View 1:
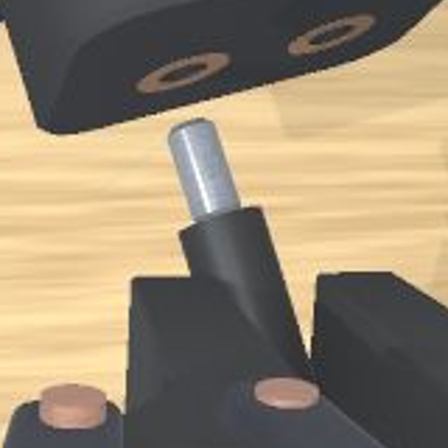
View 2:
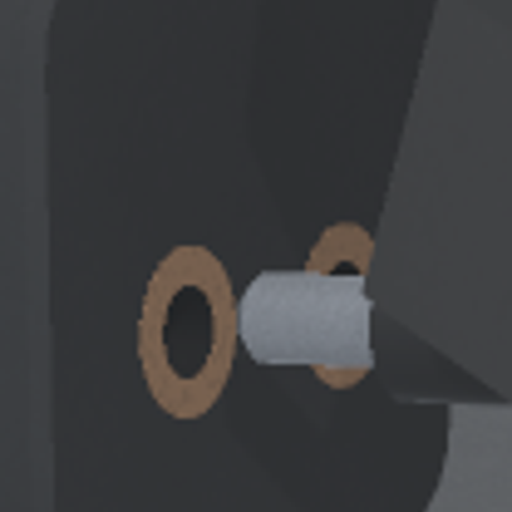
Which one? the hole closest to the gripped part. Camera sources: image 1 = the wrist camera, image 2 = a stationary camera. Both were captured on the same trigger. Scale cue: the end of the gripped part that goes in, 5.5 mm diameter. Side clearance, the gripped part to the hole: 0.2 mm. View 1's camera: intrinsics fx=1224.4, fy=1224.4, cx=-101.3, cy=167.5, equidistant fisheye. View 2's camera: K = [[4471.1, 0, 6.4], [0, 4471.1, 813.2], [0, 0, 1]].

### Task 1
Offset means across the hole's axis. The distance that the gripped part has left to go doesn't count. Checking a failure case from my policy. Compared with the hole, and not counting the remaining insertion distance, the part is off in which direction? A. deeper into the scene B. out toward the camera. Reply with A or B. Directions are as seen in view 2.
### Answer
B

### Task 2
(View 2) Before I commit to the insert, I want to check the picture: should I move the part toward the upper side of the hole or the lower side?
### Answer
Move it toward the lower side in the picture.

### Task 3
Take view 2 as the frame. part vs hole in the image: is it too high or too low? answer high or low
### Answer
high

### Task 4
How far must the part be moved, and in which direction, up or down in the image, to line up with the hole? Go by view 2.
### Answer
1.1 mm down
